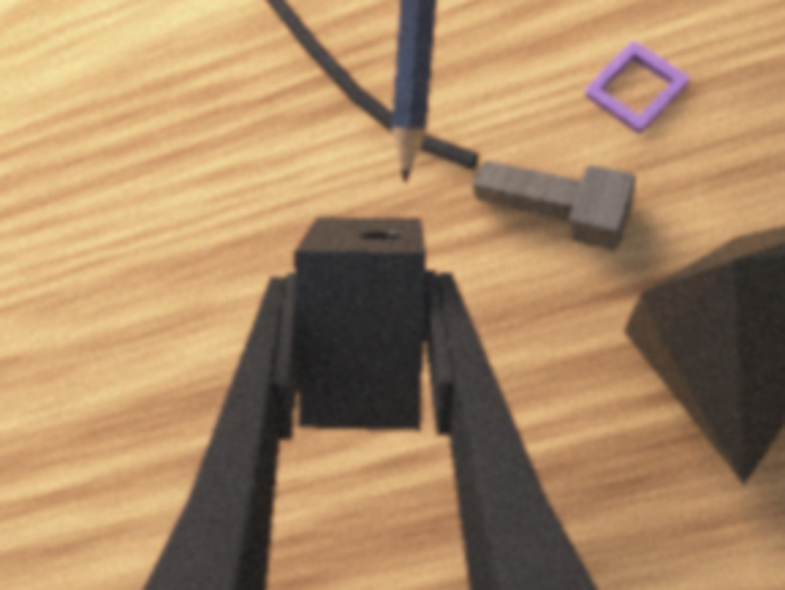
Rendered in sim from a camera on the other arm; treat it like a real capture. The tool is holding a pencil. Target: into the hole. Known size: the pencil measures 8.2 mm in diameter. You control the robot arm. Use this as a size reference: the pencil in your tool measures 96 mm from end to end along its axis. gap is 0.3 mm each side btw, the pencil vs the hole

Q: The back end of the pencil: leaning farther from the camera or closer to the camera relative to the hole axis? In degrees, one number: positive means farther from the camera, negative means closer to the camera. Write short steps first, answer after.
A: If it were straight, the pencil would be seen about 83° from end-on
It's seen about 83° from end-on
Its back end leans 83 - 83 = 0°
Answer: 0
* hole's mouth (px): [381, 235]
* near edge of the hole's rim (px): [381, 239]
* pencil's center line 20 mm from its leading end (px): [412, 79]
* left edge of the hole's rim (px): [360, 235]
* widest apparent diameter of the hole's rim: 43 px
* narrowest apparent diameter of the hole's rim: 8 px
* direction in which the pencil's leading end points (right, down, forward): [-0.06, 0.96, 0.27]
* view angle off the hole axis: 79°
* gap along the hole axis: 10.8 mm
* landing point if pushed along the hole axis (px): [404, 235]
